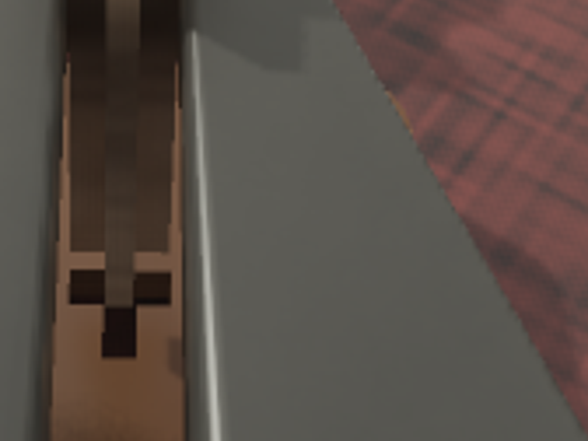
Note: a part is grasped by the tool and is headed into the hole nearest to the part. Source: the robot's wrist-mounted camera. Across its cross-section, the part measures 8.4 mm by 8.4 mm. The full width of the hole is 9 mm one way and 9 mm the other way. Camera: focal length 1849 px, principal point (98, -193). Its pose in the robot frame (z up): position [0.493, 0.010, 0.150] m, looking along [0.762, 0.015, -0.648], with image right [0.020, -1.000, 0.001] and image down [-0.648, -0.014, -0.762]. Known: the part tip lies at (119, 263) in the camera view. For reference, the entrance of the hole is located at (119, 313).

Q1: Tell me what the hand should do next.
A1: It's lined up and straight, so slide it straight in.

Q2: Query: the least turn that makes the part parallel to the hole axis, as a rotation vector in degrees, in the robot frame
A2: [0, 0, 0]

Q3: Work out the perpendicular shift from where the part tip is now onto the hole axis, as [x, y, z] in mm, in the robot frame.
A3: [0.0, -0.1, 0.0]

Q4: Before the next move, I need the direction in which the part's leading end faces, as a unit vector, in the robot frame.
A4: [0.00, 0.00, -1.00]

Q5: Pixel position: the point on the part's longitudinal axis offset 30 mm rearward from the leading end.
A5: (123, 18)

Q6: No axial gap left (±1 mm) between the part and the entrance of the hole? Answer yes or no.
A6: no

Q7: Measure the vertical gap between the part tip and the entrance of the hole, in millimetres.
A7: 7 mm

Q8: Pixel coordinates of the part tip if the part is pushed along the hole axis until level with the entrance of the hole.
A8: (118, 313)

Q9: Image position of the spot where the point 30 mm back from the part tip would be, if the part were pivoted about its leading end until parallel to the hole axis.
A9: (123, 18)
